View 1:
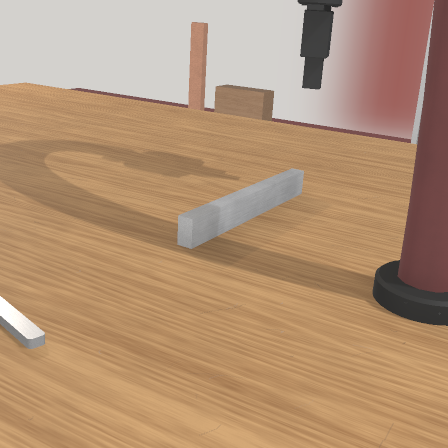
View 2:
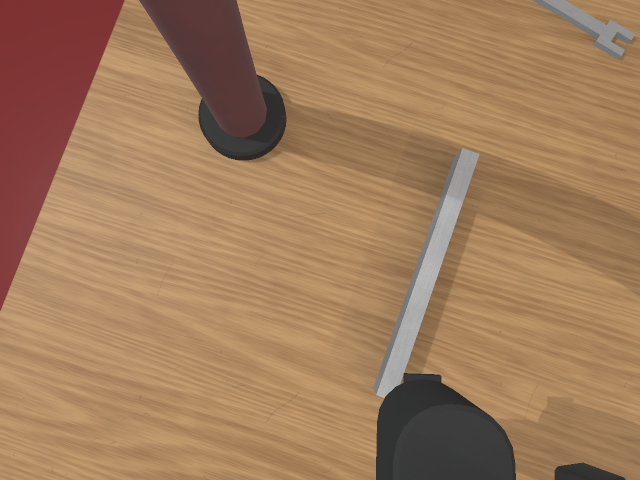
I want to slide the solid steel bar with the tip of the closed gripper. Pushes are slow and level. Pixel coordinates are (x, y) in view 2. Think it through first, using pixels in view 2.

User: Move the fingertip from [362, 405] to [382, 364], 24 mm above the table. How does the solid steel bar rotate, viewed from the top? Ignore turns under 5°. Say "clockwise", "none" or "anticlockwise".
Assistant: Center of mass: [425, 272]
The line of the push goes through the center of mass.
That leaves almost no lever to turn it.
Answer: none
